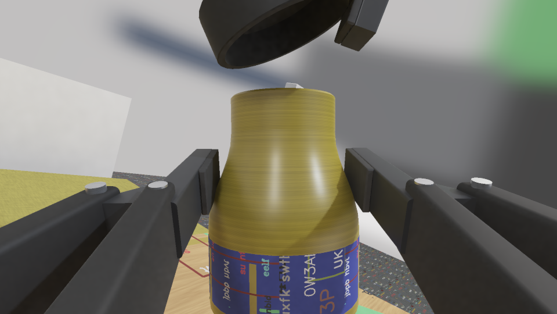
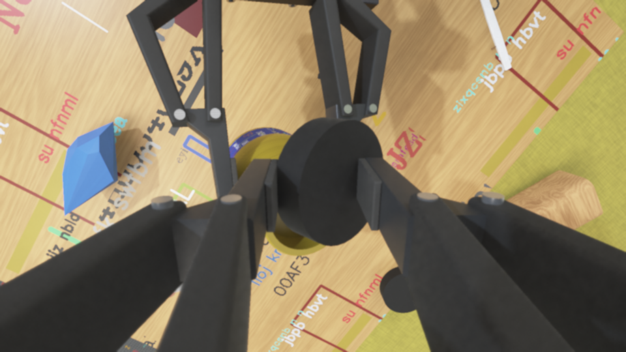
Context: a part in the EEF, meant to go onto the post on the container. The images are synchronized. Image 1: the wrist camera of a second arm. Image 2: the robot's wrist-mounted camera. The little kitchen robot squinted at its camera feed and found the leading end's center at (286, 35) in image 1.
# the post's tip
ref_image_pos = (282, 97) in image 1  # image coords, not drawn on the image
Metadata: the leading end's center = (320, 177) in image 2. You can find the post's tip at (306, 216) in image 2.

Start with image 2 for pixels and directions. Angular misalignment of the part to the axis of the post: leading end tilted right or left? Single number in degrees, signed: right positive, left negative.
-23
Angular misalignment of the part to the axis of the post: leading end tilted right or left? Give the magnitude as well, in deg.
23° left
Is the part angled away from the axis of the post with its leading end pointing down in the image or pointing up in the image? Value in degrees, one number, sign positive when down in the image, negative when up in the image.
+1
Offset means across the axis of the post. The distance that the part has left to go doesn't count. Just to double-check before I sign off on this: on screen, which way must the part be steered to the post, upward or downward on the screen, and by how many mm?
Downward, 22.5 mm
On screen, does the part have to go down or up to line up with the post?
Down
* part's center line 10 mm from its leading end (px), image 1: (273, 4)
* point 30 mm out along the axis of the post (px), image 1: (282, 19)
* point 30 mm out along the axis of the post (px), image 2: (334, 246)
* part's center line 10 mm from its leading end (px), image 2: (339, 183)
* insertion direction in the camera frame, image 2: [-0.35, -0.29, 0.89]
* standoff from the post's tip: 15.5 mm
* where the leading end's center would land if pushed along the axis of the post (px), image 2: (306, 167)
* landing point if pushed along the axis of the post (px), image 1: (286, 85)
